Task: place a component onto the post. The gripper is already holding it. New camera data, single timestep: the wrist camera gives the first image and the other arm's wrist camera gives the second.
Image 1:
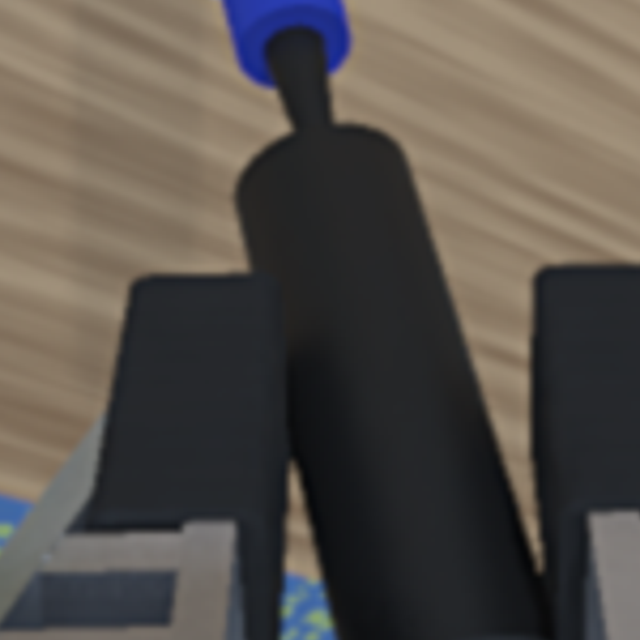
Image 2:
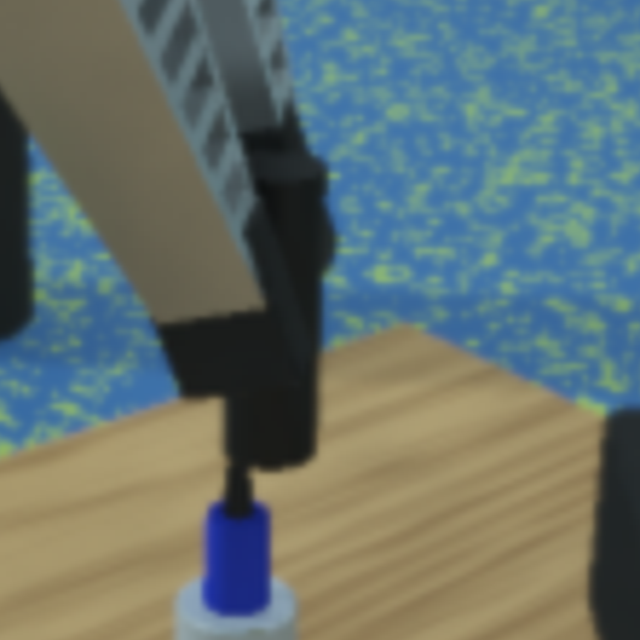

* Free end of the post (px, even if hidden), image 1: (316, 139)
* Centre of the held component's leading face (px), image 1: (321, 182)
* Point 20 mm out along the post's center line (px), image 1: (371, 364)
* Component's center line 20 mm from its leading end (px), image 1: (383, 406)
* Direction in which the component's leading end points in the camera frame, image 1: [-0.23, -0.66, 0.72]
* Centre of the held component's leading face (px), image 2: (269, 451)
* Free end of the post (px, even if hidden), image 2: (238, 451)
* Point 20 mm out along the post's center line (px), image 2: (240, 316)
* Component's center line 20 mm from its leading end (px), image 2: (273, 315)
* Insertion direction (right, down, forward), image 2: [-0.01, 0.95, 0.32]
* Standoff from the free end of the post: 0 mm
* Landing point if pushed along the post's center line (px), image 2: (269, 453)
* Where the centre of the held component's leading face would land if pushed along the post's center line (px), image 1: (320, 179)
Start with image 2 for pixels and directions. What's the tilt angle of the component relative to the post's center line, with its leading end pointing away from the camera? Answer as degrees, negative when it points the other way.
-1
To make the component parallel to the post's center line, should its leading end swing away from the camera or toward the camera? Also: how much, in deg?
1 degree away
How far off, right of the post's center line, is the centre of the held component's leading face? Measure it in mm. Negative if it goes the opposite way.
+4
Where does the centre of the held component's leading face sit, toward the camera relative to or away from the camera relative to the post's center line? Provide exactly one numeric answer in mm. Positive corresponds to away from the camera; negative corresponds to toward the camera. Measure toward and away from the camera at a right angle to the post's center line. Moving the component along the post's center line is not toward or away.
-1
